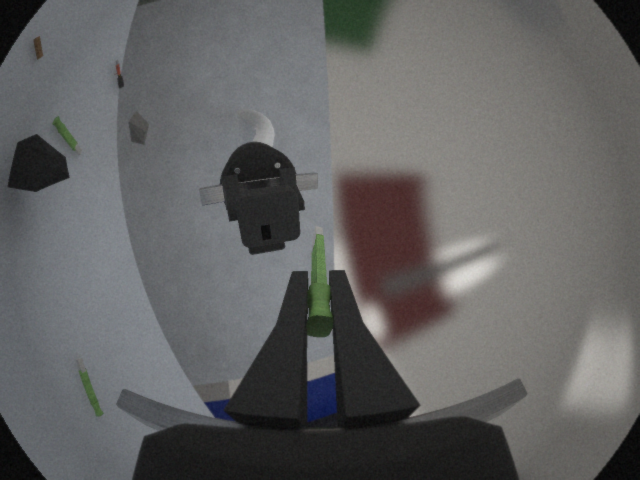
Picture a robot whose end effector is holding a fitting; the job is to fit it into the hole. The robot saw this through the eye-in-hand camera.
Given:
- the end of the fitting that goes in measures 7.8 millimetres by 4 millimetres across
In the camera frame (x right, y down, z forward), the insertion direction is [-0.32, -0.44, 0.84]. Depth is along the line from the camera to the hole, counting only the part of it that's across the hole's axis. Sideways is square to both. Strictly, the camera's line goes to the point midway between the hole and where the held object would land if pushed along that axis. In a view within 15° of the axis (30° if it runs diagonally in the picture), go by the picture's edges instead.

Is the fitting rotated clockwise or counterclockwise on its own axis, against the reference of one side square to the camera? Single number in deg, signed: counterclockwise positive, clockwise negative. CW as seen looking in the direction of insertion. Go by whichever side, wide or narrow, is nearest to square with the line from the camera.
-14
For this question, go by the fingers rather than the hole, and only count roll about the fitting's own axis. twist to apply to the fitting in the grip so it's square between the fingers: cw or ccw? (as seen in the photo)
ccw
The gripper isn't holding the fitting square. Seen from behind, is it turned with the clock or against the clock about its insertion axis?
It's turned with the clock.
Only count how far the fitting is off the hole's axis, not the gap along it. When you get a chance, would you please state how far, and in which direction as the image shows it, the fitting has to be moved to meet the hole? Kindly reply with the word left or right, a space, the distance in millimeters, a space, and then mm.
left 25 mm
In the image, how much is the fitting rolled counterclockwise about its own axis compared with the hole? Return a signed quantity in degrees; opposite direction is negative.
-15
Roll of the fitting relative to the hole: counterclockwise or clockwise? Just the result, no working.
Clockwise
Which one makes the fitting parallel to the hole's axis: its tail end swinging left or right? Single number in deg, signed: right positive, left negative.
17
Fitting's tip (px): (317, 232)
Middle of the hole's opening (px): (266, 232)
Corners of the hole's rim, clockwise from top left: (260, 226), (269, 224), (271, 238), (262, 240)
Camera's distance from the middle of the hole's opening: 12.7 cm
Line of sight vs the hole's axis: 25°
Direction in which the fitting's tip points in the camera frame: [-0.02, -0.49, 0.87]
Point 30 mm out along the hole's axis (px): (273, 260)
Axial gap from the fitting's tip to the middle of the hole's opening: 9 mm
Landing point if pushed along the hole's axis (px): (312, 226)
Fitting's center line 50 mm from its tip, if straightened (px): (358, 289)
